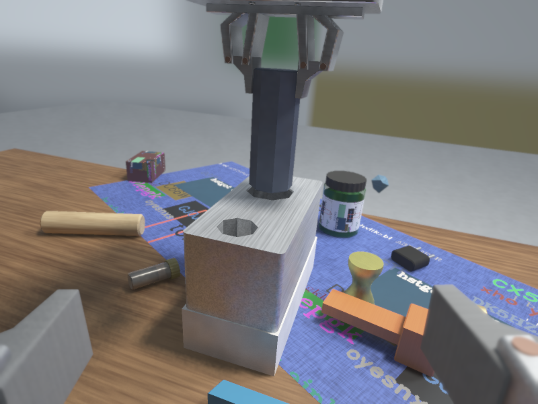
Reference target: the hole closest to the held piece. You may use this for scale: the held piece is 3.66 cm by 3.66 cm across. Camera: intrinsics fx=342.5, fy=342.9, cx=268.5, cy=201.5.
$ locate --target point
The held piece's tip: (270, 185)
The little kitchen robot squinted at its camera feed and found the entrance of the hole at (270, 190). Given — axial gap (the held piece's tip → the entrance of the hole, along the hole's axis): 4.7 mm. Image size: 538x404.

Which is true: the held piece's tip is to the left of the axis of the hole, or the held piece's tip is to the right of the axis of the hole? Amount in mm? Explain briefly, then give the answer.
Bottom at (270, 185), hole at (270, 190)
Gap along the axis ≈ 4.7 mm
Pushed straight in, it lands at (270, 190)
Its miss has a component of 0.0 px to the right
Scale that way ≈ 1.09 px/mm
Offset = 0.0 / 1.09 = 0.0 mm
=> 0.0 mm
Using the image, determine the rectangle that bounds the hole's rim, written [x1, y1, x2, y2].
[248, 183, 292, 199]
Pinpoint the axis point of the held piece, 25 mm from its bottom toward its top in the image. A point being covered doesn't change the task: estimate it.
(272, 159)
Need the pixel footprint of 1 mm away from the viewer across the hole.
0.4
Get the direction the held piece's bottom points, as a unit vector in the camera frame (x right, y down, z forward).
[-0.06, 0.92, 0.39]
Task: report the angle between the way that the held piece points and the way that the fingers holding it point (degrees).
0
